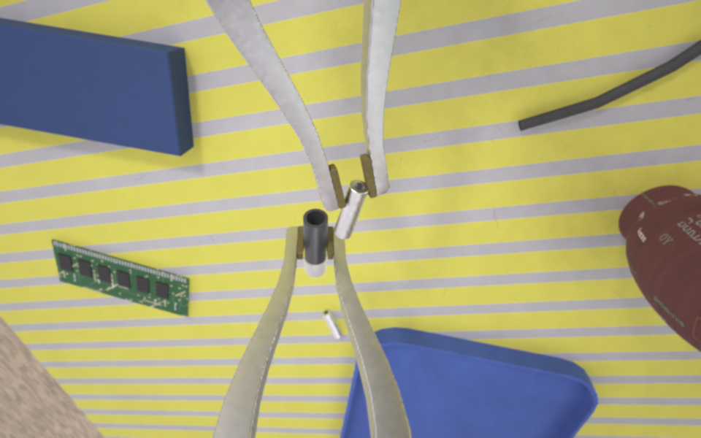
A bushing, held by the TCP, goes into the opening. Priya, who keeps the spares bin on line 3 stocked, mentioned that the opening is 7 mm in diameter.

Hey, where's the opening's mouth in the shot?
(315, 218)
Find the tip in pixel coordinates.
(342, 232)
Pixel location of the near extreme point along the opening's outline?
(315, 225)
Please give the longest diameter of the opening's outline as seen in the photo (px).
19
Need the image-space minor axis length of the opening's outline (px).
14
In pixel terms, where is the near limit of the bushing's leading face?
(343, 239)
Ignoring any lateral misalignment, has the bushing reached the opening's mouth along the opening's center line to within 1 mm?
Yes
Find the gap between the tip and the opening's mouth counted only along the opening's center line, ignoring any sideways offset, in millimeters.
1.0
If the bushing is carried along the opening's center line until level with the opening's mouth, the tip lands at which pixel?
(342, 233)
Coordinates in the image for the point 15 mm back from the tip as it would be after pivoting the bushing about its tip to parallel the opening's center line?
(345, 204)
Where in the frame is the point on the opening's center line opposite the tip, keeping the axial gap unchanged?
(315, 216)
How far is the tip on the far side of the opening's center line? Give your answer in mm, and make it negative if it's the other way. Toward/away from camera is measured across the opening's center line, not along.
-6.8
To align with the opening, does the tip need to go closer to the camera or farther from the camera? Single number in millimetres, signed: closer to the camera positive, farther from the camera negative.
-6.8
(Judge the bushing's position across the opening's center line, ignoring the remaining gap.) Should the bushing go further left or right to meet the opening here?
left
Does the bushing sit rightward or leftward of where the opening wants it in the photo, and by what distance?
Rightward, 10.2 mm
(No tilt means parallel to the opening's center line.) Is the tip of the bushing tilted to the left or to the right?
The tip is tilted to the left.
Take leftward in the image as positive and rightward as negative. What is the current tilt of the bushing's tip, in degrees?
10°
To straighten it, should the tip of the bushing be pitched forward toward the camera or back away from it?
The tip should be pitched back away from the camera.
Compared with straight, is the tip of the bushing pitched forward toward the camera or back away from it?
The tip is pitched forward toward the camera.
